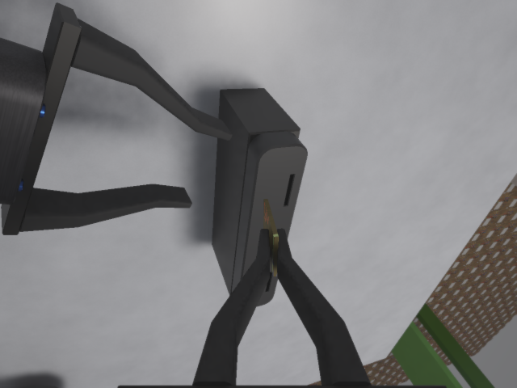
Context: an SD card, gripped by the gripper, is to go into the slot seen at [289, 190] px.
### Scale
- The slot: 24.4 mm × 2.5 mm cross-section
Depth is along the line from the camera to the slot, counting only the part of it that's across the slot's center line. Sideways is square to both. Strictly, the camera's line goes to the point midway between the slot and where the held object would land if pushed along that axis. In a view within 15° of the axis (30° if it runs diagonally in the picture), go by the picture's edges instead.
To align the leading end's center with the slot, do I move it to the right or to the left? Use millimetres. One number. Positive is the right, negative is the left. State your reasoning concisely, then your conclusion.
Leading end at (265, 217), slot at (289, 190)
Gap along the axis ≈ 22.6 mm
Pushed straight in, it lands at (251, 191)
Its miss has a component of 32.6 px to the left
Scale that way ≈ 1.68 px/mm
Offset = 32.6 / 1.68 = 19.4 mm
=> 19.4

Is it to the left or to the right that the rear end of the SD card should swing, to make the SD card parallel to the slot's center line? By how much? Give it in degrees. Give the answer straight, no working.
8° right

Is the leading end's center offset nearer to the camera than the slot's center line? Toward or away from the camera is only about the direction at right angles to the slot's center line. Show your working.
Leading end at (265, 217), slot at (289, 190)
Gap along the axis ≈ 22.6 mm
Pushed straight in, it lands at (251, 191)
Its miss has a component of 18.8 px nearer to the camera
Scale that way ≈ 1.18 px/mm
Offset = 18.8 / 1.18 = 15.9 mm
=> yes

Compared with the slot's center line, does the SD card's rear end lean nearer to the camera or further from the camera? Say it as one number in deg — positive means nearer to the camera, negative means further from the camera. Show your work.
Leading end at (265, 217)
30 mm back along its center line: (274, 254)
If it were straight, that would be at (288, 259)
The difference has a component of 8.5 px nearer to the camera
At about 1.24 px/mm, that's 8.5 / 1.24 = 6.9 mm
Its rear end leans asin(6.9 / 30) = 13° that way, so its leading end points further from the camera
=> 13
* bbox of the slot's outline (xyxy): [284, 174, 294, 206]
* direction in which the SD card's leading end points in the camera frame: [-0.13, -0.52, 0.84]
